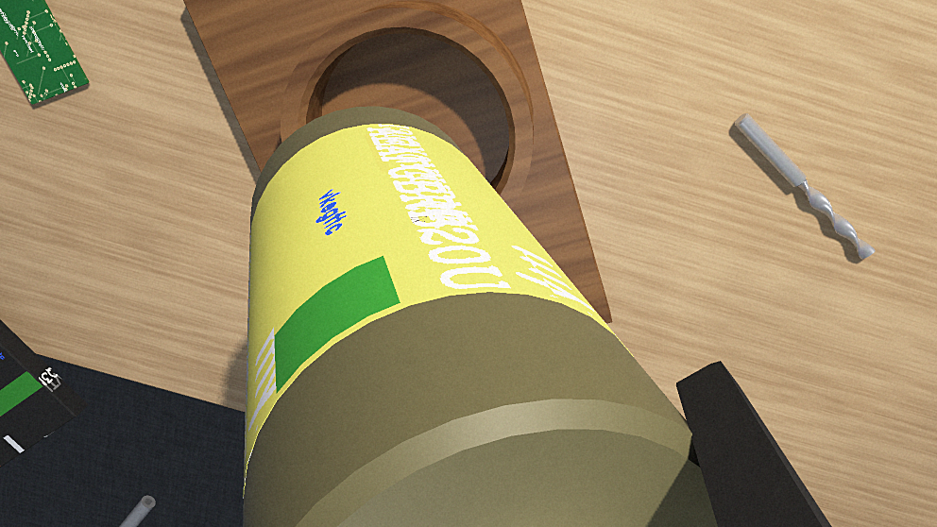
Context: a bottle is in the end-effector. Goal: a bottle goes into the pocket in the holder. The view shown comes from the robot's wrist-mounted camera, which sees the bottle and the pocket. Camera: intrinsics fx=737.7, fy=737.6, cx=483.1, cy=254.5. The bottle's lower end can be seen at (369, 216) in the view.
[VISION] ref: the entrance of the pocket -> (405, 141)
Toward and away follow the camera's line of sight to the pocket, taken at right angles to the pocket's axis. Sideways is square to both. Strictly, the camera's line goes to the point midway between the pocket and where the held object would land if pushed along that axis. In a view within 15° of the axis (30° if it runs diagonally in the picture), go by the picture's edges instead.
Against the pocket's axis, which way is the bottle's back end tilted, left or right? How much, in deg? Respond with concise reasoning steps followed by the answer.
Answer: Leading end at (369, 216)
50 mm back along its center line: (403, 312)
If it were straight, that would be at (313, 309)
The difference has a component of 77.8 px right
At about 5.29 px/mm, that's 77.8 / 5.29 = 14.7 mm
Its back end leans asin(14.7 / 50) = 17° that way, so its leading end points left
=> 17° right
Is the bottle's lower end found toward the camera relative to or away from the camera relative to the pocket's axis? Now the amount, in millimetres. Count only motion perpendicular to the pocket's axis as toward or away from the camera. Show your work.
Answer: Leading end at (369, 216), pocket at (405, 141)
Gap along the axis ≈ 52.9 mm
Pushed straight in, it lands at (404, 157)
Its miss has a component of 14.9 px away from the camera
Scale that way ≈ 3.03 px/mm
Offset = 14.9 / 3.03 = 4.9 mm
=> 4.9 mm away
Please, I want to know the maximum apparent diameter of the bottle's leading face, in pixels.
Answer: 212
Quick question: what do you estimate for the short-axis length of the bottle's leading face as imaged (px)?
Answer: 194
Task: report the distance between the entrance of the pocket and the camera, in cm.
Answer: 23.5 cm
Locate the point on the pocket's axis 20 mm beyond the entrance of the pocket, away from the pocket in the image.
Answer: (394, 158)
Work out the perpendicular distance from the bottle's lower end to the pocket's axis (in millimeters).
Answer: 5.4
